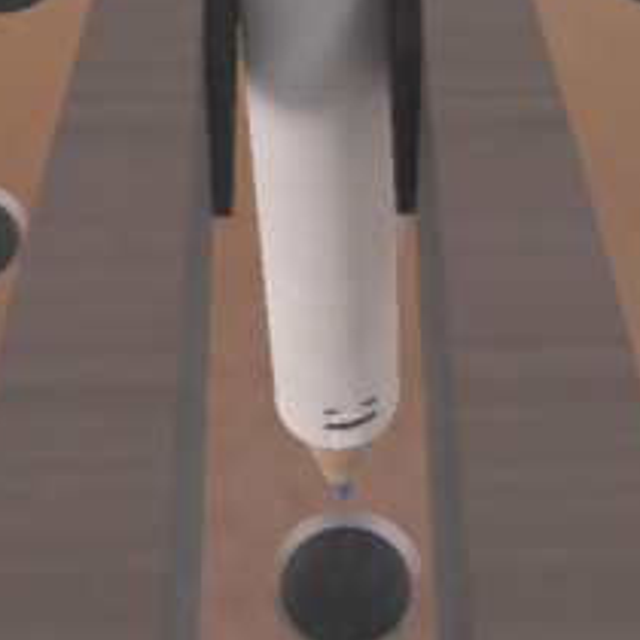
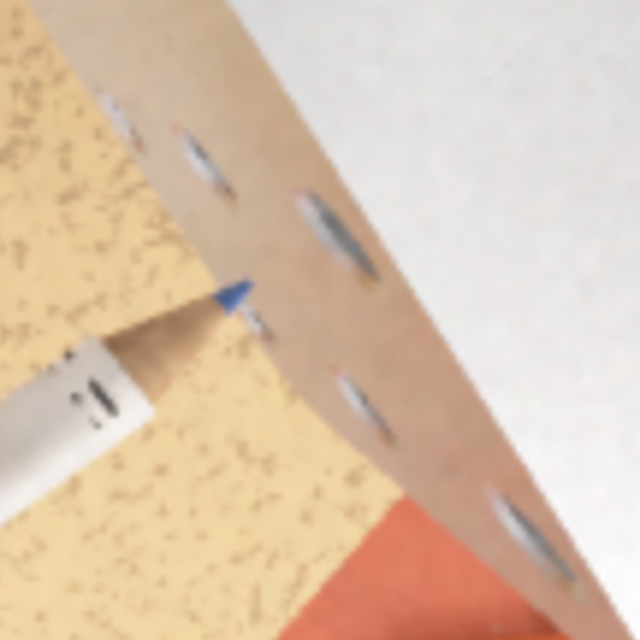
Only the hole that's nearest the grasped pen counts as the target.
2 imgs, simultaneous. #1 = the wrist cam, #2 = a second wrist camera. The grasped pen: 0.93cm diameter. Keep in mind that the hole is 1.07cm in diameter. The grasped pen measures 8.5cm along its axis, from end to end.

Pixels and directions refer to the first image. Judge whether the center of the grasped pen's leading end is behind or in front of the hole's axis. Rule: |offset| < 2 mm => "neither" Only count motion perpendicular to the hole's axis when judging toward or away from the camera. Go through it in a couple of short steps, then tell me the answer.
The first image: leading end at (343, 492), hole at (346, 579)
The second image: leading end at (250, 282), hole at (338, 241)
Let g be the gap along the axis, d the offset away from the first image's camera, and s the offset to the right in the first image
s ≈ -0.3 mm
In the first image it looks 6.5 mm out along the axis: 0.5 g + 0.86 d = 6.5
In the second image it looks 8.2 mm out along the axis: 0.98 g + 0.18 d - 0.09 s = 8.2
Solving: g = 7.8 mm, d = 3.0 mm
Final answer: Behind
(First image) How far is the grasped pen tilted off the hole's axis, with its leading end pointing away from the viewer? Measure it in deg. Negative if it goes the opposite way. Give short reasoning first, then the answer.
If it were straight, the grasped pen would be seen about 32° from end-on
It's seen about 30° from end-on
Its rear end leans 32 - 30 = 2° toward the viewer, so its leading end points away from the viewer
Final answer: +2
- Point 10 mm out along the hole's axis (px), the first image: (346, 510)
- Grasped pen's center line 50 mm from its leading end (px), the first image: (318, 82)
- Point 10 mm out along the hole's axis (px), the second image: (240, 302)
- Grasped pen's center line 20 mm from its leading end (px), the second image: (73, 409)
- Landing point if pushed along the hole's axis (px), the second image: (325, 235)
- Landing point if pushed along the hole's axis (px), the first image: (343, 546)
